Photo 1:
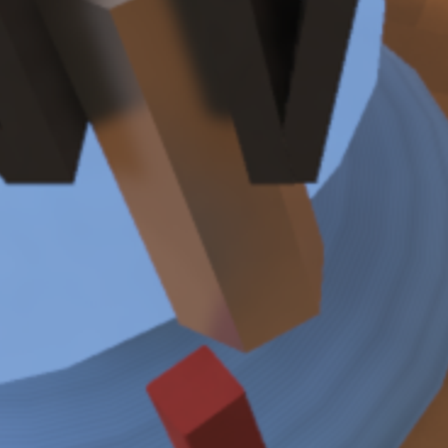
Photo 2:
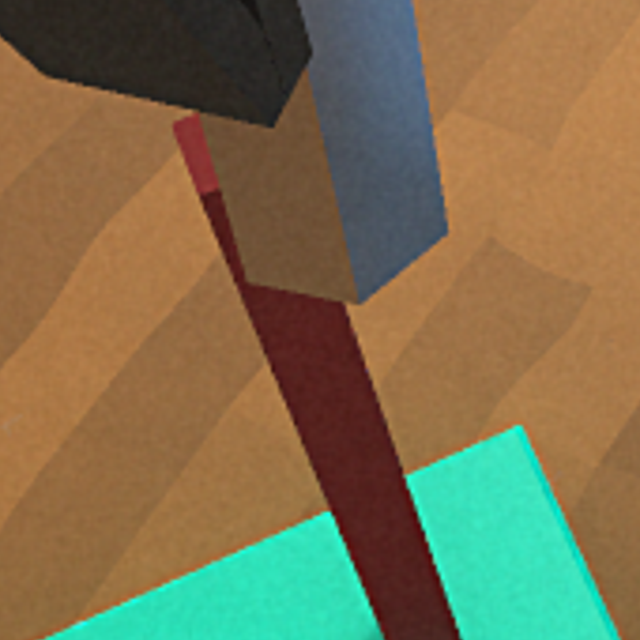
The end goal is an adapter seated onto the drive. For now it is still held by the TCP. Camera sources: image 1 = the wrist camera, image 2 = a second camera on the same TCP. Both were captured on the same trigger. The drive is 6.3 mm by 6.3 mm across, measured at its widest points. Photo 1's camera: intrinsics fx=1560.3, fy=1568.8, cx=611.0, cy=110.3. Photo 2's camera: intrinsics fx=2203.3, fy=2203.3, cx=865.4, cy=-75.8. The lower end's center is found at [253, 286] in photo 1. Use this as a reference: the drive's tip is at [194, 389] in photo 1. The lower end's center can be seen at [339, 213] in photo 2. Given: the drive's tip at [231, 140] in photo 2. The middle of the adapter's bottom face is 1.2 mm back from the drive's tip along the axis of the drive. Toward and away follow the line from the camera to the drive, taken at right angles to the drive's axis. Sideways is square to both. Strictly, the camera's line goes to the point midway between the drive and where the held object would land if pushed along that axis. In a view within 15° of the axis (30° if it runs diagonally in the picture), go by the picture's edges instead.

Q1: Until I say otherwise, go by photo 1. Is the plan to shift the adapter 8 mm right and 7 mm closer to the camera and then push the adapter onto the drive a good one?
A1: No. That move goes the wrong way. Tilt the adapter's upper end 3° closer to the camera, pivoting on its lower end. Roll it 21° clockwise, as seen from its upper end. Move the adapter 8 mm left and 7 mm closer to the camera. Then push it straight on.
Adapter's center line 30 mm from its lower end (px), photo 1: [170, 61]
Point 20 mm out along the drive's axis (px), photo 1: [140, 264]
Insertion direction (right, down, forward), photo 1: [0.00, 0.62, 0.79]
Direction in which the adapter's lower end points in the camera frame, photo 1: [0.03, 0.65, 0.76]
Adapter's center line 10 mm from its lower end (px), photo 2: [318, 119]
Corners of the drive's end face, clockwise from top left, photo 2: [170, 123], [264, 86], [294, 158], [198, 196]
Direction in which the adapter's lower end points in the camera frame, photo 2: [-0.05, 0.66, 0.75]
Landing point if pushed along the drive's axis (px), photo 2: [343, 223]
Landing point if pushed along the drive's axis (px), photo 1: [256, 294]
